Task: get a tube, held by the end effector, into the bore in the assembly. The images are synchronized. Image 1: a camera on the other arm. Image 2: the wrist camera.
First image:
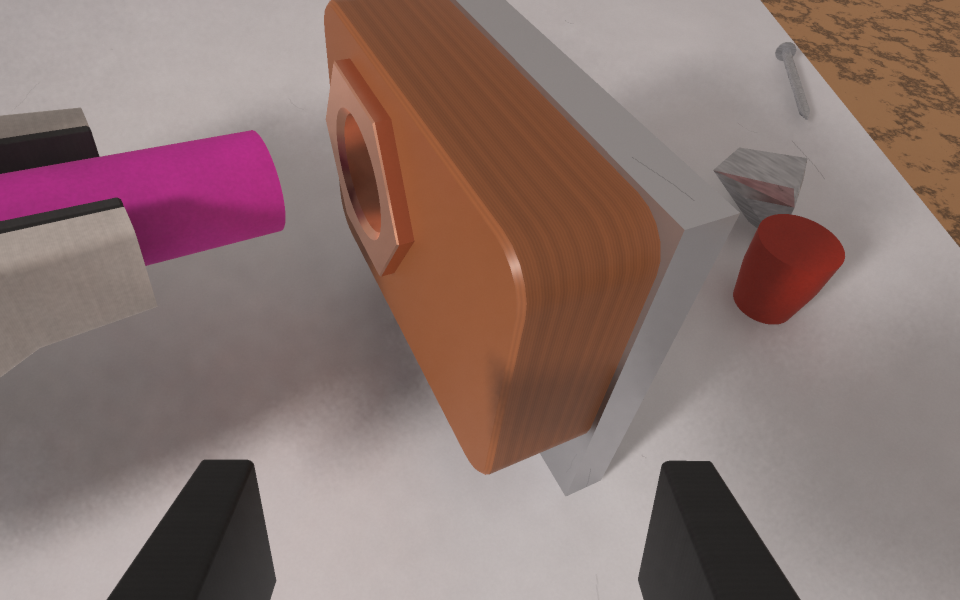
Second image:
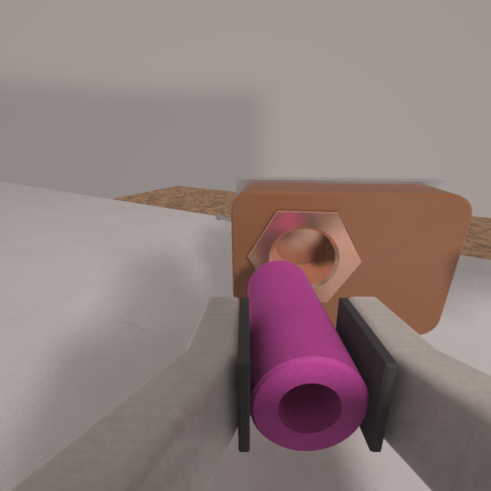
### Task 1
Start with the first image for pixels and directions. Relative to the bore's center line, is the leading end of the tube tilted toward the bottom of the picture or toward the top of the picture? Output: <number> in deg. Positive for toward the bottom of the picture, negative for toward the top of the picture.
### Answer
-1
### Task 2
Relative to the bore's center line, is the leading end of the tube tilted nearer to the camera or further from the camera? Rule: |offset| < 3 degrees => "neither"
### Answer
further
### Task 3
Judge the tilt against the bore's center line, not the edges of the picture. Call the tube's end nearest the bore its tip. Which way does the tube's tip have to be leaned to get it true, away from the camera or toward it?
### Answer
Toward
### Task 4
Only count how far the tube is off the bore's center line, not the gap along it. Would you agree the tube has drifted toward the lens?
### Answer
No
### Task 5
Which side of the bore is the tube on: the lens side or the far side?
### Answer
the far side
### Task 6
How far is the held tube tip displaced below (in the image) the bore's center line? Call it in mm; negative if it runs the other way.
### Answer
-3
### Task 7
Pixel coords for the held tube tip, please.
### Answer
[265, 181]
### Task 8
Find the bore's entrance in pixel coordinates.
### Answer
[357, 175]
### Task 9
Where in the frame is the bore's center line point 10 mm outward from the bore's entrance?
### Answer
[314, 185]
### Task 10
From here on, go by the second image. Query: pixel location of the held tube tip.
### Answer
[278, 289]
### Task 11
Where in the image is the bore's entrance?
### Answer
[303, 259]
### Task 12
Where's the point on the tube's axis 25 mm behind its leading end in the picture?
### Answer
[288, 327]
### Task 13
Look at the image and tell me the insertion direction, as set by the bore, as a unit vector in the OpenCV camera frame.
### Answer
[0.12, -0.36, 0.92]
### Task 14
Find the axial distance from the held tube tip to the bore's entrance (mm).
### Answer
19 mm
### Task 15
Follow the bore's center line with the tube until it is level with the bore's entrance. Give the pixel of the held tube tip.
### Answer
[278, 267]
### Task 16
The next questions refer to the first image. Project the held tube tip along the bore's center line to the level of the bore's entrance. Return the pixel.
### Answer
[344, 165]
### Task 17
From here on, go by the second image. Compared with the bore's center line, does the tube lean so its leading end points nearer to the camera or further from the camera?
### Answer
further
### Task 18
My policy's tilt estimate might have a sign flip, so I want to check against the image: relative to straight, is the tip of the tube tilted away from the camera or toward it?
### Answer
The tip is tilted away from the camera.
